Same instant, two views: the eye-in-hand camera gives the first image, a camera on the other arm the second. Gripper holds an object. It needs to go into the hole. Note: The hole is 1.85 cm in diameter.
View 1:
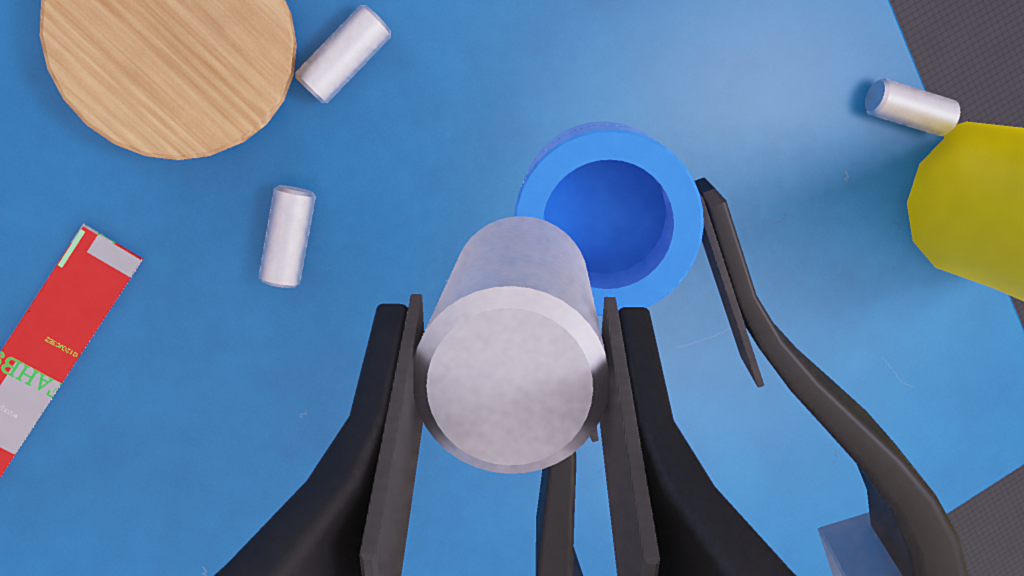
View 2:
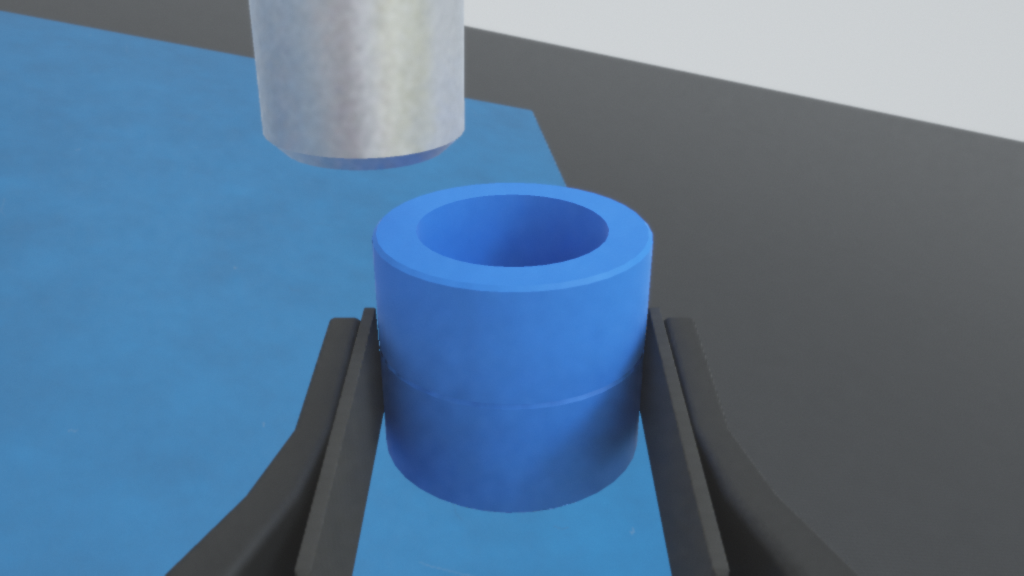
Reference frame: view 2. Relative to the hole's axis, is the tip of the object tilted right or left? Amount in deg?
Left, 1 degree

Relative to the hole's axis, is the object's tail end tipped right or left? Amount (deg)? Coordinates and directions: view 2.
Right, 1 degree

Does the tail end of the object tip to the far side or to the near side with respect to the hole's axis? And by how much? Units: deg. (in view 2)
Near side, 1 degree

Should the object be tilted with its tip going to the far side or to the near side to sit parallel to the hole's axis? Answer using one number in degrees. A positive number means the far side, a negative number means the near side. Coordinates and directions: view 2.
-1
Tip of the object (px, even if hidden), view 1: (521, 280)
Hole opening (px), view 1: (608, 225)
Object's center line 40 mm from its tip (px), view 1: (510, 380)
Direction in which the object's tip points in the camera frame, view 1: [0.03, -0.24, 0.97]
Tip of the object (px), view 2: (366, 143)
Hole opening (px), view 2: (512, 227)
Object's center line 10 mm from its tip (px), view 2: (360, 30)
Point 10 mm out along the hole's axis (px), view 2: (512, 125)
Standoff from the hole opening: 8.7 mm
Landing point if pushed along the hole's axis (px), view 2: (372, 232)
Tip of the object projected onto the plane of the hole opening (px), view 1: (523, 266)

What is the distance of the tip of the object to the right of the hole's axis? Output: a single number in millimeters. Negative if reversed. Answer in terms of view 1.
-11.9

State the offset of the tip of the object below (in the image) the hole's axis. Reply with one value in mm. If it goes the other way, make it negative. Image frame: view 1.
6.1

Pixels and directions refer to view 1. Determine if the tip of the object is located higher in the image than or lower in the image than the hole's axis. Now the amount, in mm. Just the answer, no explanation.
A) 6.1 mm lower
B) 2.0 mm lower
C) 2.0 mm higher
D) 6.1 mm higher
A
